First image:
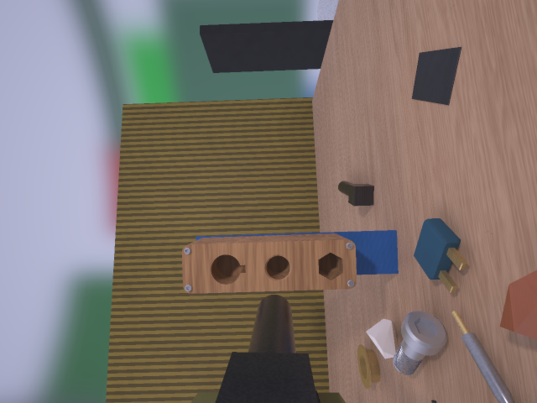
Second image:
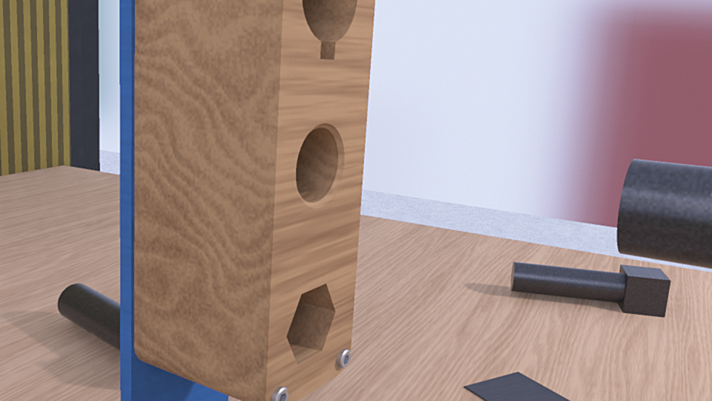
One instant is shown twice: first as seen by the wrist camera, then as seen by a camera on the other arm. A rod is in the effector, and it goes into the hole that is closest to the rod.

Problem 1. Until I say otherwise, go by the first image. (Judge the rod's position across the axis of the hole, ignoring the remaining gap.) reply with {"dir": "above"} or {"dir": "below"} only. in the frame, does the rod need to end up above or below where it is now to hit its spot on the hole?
{"dir": "above"}
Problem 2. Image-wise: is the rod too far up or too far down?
Too far down
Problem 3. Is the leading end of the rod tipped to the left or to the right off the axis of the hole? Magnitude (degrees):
Right, 2 degrees
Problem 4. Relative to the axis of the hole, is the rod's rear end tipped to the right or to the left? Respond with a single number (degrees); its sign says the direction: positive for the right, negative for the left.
-2
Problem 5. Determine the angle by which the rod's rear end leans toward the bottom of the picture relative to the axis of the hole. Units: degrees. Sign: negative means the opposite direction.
-1
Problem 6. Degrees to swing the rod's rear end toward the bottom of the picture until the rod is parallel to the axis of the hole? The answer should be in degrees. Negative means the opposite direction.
1
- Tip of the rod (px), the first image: [274, 311]
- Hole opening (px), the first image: [278, 267]
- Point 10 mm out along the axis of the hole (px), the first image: [278, 270]
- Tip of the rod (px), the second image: [628, 206]
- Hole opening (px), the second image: [321, 166]
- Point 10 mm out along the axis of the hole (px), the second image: [351, 171]
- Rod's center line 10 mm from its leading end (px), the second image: [678, 213]
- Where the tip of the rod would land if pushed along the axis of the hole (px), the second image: [307, 152]
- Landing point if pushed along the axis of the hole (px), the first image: [273, 275]
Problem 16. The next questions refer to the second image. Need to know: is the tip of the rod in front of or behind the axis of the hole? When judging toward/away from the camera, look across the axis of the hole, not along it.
In front
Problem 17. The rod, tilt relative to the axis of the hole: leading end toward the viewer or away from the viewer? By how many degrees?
Toward, 1 degree
